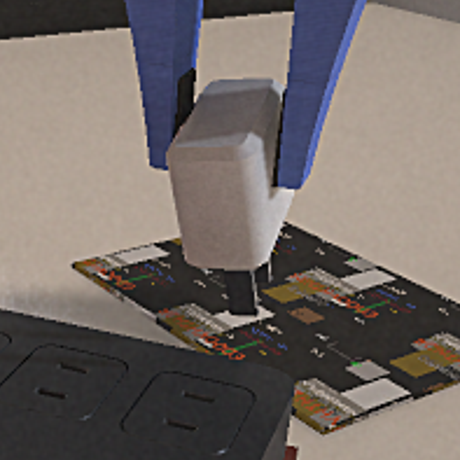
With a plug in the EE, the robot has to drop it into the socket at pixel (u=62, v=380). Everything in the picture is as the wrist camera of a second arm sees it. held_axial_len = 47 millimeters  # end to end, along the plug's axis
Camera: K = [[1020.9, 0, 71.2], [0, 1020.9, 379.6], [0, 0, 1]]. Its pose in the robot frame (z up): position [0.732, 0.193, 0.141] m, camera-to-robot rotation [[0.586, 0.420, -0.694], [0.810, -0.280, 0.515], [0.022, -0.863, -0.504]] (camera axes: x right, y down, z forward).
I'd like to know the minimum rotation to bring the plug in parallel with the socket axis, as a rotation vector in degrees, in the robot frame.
[-17, 0, 0]

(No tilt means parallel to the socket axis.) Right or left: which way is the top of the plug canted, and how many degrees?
Left, 13 degrees

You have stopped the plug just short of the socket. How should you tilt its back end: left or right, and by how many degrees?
Right, 13°

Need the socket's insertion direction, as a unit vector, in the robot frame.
[0.00, 0.00, -1.00]

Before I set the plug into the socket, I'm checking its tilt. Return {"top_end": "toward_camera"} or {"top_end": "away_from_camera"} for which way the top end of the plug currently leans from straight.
{"top_end": "toward_camera"}

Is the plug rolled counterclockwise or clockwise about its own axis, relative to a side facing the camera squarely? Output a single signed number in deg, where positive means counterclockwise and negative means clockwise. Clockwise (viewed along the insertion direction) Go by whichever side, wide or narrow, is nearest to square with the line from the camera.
-18

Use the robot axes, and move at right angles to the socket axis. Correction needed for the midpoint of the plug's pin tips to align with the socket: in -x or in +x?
-x

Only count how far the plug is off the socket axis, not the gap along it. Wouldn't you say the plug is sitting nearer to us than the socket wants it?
No

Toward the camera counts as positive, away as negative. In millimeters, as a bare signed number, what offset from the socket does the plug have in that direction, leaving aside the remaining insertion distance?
-13.5

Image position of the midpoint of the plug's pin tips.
(251,298)

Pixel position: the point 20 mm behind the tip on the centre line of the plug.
(241,224)

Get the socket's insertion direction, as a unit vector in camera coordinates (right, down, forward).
[-0.02, 0.86, 0.50]

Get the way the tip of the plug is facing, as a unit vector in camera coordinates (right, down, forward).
[0.22, 0.75, 0.63]

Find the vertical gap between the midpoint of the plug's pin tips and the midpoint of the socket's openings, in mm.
17.3

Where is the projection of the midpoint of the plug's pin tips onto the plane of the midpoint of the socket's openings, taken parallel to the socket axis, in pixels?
(243,364)
